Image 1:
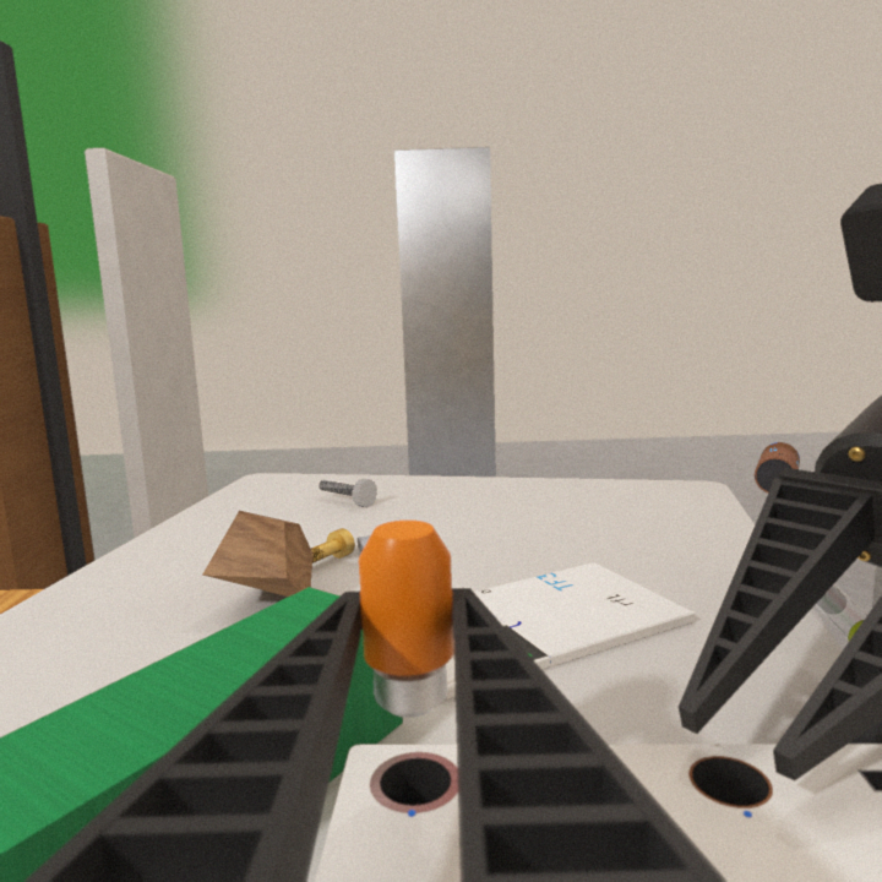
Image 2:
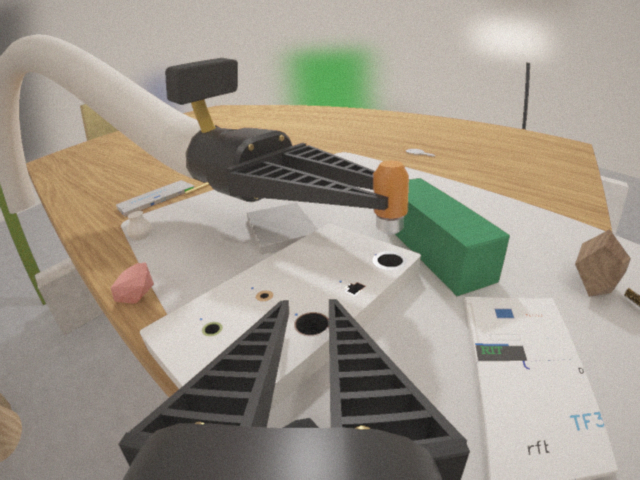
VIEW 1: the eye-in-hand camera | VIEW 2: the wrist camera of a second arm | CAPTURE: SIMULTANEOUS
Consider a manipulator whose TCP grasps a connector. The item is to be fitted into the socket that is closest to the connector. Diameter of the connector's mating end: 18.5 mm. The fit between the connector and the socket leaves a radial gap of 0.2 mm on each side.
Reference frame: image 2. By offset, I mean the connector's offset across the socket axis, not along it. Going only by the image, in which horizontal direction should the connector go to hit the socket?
Rightward

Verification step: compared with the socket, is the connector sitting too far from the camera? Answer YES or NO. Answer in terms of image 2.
YES

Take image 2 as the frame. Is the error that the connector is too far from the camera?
Yes

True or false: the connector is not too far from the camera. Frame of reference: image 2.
False
